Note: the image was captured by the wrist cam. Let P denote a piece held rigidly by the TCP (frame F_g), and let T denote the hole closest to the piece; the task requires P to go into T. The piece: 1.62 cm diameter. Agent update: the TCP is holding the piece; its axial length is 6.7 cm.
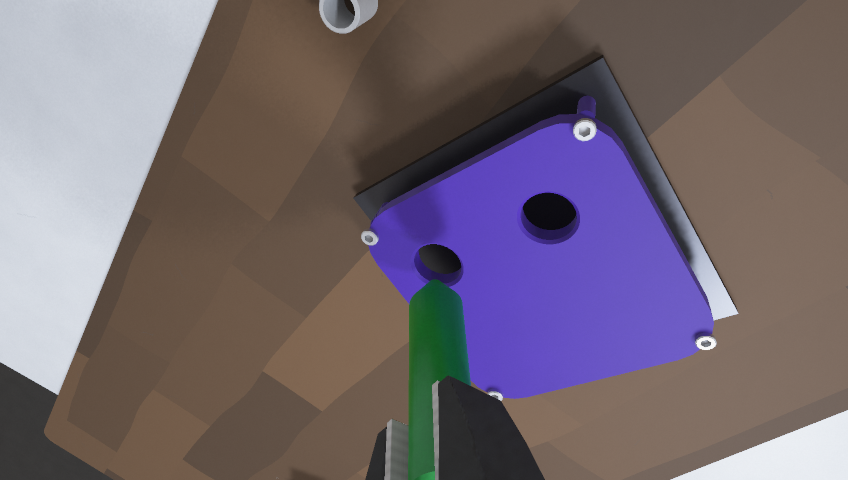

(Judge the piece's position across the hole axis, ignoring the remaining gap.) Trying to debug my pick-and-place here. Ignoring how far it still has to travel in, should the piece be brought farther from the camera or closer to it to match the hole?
Farther
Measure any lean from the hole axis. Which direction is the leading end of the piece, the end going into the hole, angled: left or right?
left
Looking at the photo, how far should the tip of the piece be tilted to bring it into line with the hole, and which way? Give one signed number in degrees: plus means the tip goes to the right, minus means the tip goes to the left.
16°
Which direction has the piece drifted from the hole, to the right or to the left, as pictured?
It has drifted to the right.
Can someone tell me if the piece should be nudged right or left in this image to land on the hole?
It should be nudged left.
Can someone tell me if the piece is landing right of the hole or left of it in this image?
It's landing right of it.
